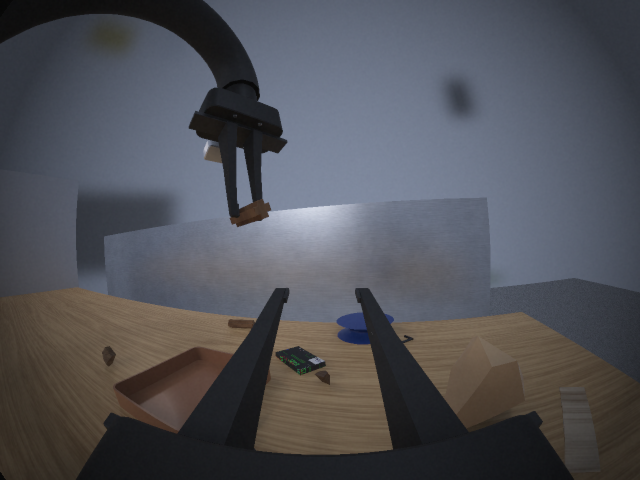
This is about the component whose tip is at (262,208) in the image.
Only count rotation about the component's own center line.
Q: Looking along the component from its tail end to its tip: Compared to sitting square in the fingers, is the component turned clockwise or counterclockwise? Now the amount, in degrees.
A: clockwise, 26 deg

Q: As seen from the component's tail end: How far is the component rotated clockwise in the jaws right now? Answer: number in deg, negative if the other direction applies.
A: 26

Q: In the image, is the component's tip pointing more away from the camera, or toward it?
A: toward
